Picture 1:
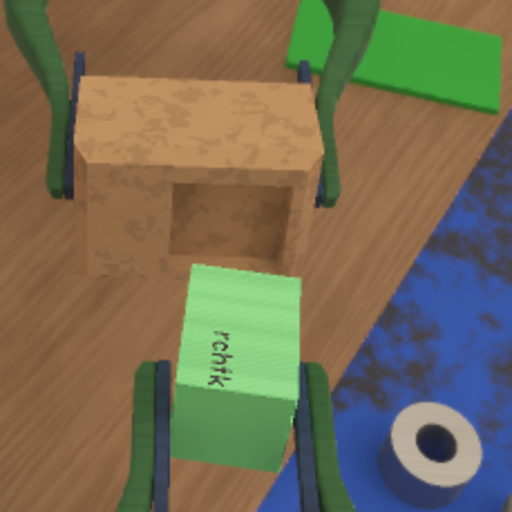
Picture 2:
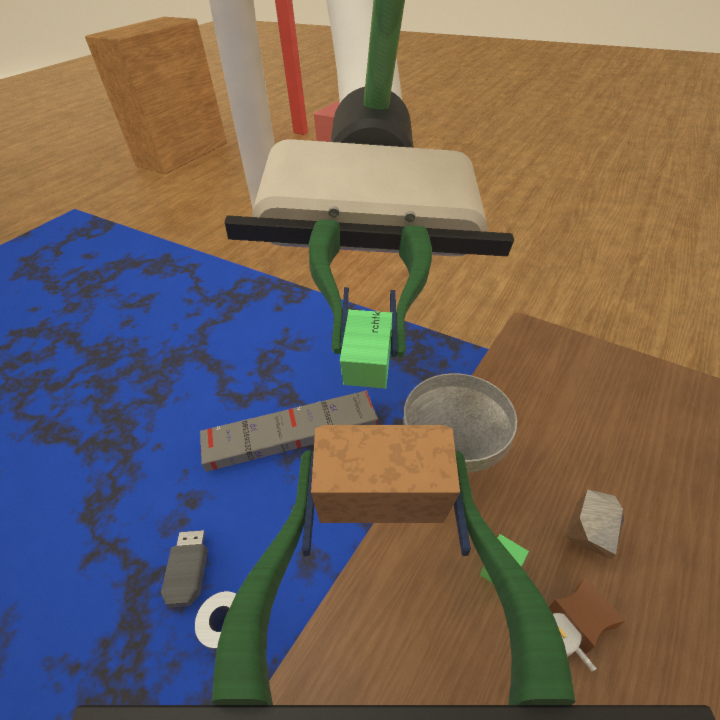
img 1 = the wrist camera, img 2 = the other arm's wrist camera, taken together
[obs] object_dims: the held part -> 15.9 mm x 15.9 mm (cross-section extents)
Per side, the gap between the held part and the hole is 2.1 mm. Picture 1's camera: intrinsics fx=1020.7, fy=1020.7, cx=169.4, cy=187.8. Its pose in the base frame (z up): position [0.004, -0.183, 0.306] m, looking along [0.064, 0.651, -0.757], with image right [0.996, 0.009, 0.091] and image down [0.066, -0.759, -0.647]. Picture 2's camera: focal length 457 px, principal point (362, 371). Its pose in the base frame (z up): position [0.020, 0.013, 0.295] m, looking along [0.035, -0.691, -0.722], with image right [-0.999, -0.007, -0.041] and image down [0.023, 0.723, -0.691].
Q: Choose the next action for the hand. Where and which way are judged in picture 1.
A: Swing the held part's rear end 7° right, pivoting on its leading end. Move the held part 5 mm to the far side. Then guide it straight in.
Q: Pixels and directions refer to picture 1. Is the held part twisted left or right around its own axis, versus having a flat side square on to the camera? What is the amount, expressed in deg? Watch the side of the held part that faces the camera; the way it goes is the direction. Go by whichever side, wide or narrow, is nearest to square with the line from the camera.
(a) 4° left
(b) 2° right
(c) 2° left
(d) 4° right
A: d
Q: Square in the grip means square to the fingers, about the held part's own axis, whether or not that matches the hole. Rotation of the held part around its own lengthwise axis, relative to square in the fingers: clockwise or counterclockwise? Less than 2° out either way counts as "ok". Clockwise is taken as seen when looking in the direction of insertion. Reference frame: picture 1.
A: clockwise
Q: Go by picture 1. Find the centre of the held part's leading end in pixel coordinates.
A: (239, 308)
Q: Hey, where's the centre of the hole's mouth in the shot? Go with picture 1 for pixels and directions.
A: (228, 229)
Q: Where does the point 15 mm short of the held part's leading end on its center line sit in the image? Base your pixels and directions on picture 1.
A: (233, 384)
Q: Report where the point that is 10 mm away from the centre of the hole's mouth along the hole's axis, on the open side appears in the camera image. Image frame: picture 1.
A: (231, 270)
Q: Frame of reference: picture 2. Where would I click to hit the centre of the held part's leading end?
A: (363, 375)
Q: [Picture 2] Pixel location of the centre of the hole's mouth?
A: (363, 443)
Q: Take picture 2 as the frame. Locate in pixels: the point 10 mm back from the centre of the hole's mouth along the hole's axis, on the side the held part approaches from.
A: (363, 416)
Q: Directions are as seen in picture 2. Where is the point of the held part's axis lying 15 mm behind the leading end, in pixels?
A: (368, 341)
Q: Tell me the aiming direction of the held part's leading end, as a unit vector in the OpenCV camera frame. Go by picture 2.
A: [-0.12, 0.83, -0.54]
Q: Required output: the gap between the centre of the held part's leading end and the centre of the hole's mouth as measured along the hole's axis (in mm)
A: 24
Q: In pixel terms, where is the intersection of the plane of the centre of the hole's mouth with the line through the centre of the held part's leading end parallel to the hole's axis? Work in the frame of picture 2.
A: (363, 436)
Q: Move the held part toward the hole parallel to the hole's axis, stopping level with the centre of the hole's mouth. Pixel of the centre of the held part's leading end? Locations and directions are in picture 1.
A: (230, 206)
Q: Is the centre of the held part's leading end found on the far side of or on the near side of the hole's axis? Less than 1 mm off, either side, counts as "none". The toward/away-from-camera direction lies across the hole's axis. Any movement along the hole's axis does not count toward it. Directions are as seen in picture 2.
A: near side
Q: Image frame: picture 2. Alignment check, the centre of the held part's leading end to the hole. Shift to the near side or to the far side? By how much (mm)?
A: 5 mm to the far side
